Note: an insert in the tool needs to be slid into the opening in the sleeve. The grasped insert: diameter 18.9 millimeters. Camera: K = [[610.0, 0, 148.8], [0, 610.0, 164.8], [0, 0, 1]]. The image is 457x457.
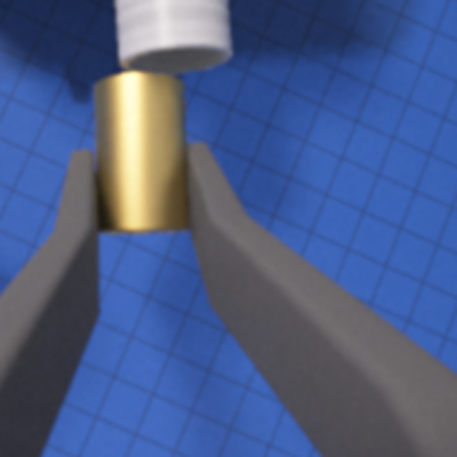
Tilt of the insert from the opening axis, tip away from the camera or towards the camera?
Away
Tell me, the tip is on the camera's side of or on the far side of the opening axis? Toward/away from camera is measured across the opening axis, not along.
Far side
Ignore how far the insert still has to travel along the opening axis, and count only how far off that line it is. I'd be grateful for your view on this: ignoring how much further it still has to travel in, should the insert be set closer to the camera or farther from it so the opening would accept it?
closer
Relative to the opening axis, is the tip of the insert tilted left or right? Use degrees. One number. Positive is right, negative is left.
2.5
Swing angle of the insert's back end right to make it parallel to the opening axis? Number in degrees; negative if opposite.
2.5
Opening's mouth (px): (176, 61)
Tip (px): (139, 86)
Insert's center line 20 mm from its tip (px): (142, 181)
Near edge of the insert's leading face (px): (137, 73)
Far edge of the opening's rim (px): (175, 73)
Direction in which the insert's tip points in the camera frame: [-0.03, -0.99, 0.14]
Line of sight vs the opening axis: 75.6 degrees
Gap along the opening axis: 2.9 mm
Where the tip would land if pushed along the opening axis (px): (138, 73)
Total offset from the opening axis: 10.5 mm
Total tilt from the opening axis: 3.9 degrees
